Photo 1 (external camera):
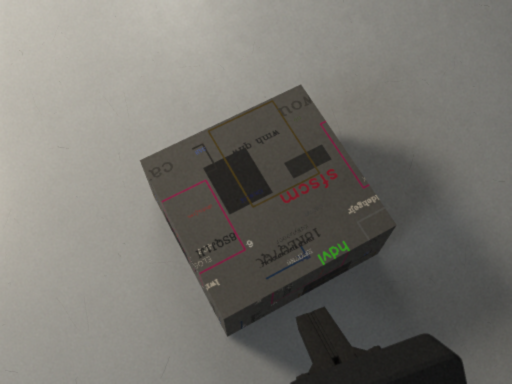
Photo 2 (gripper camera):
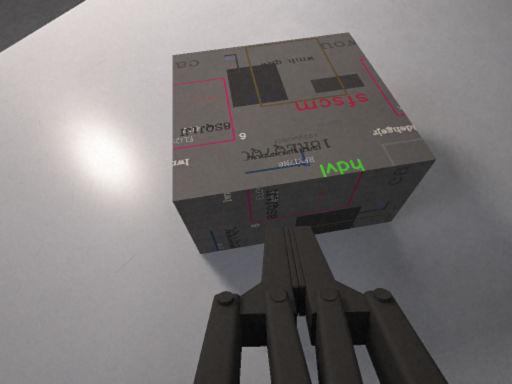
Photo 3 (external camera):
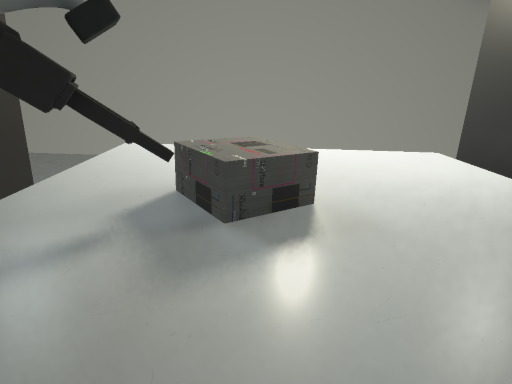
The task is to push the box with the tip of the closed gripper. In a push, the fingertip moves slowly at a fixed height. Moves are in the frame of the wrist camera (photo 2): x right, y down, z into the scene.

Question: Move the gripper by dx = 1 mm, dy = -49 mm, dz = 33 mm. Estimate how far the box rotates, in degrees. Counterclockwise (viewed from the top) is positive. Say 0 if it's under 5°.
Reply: 0

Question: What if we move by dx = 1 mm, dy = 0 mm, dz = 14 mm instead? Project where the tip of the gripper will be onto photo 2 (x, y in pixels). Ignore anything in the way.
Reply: (287, 234)

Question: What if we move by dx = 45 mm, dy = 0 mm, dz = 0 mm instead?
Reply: (388, 238)

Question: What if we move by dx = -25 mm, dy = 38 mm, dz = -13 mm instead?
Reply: (230, 338)

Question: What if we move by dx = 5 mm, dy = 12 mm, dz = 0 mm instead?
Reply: (299, 265)

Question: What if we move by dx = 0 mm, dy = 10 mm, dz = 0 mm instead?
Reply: (288, 260)

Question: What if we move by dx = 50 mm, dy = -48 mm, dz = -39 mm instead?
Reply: (462, 106)

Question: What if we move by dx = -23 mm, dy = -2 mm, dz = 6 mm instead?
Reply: (236, 233)
